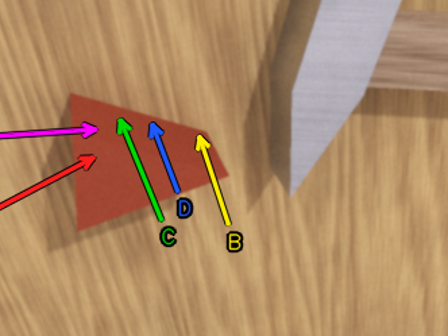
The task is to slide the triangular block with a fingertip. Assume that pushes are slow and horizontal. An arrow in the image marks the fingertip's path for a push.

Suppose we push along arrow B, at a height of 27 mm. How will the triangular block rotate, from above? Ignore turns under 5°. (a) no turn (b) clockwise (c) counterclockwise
c
